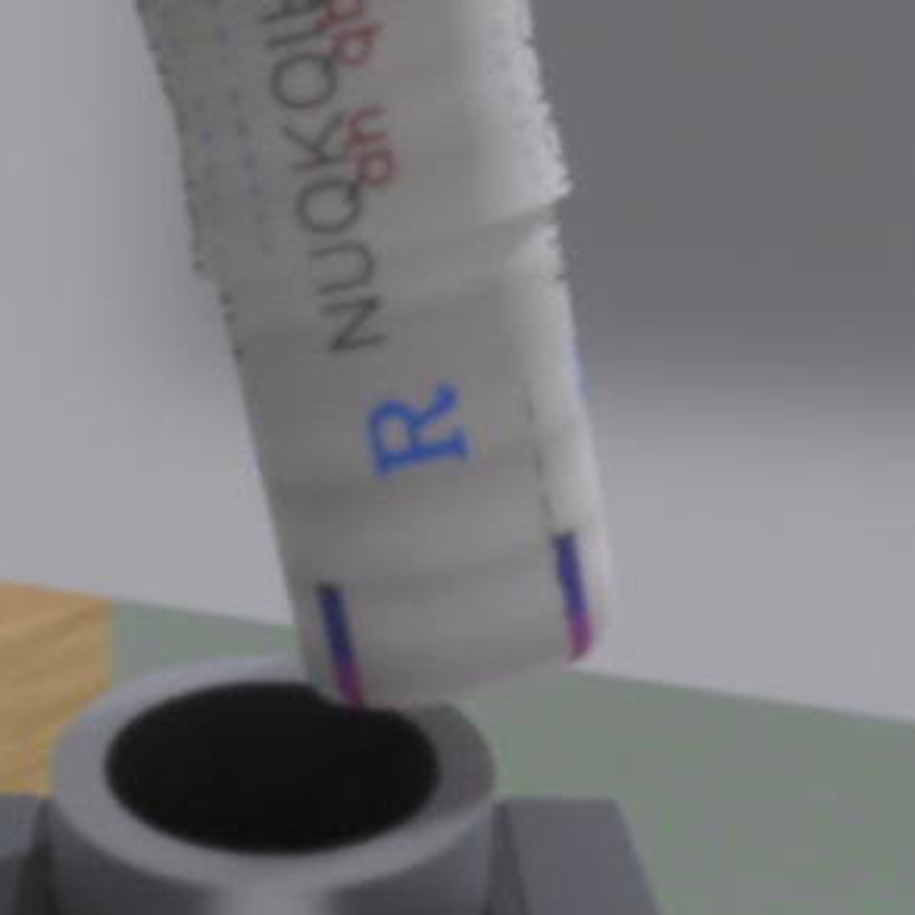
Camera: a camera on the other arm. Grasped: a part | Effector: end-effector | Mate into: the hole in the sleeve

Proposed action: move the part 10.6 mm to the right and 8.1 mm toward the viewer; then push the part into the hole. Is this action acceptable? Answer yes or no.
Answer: No. That move goes the wrong way. Tilt the part's back end 14.0° to the right and 11.5° toward the viewer, pivoting on its tip. Shift the part 10.6 mm to the left and 8.1 mm toward the viewer. Then slide it straight in.
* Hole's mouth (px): x=271, y=763
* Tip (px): x=462, y=651
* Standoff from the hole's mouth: 3.1 mm
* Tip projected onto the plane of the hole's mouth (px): x=458, y=697
